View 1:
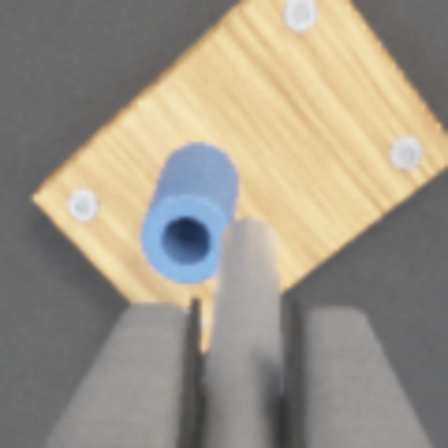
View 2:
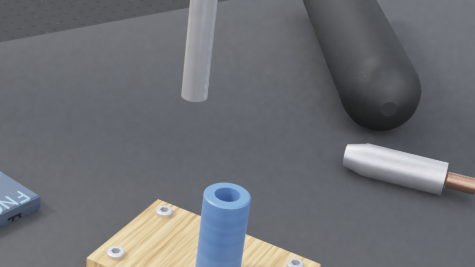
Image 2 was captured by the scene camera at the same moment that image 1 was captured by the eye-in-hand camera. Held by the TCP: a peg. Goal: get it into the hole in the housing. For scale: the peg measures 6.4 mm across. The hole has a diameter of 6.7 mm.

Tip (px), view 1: x=248, y=246
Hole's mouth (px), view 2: x=227, y=194
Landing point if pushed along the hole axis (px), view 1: x=253, y=178
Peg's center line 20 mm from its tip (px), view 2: x=201, y=20
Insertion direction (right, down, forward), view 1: [0.05, -0.54, 0.84]

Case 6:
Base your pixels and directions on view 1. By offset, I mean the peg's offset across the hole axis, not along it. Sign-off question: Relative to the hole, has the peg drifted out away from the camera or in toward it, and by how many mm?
In toward the camera, 10 mm

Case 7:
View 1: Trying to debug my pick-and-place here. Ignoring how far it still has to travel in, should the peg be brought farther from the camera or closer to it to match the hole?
Farther

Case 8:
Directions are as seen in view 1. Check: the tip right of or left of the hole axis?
Right
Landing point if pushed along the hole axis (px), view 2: x=185, y=179
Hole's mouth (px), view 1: x=186, y=241
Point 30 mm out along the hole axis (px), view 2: x=241, y=89
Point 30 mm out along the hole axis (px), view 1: x=164, y=337
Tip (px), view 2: x=194, y=96
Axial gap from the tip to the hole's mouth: 2.4 cm
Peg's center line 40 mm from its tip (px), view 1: x=241, y=430

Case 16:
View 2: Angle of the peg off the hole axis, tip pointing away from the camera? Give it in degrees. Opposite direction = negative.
-1
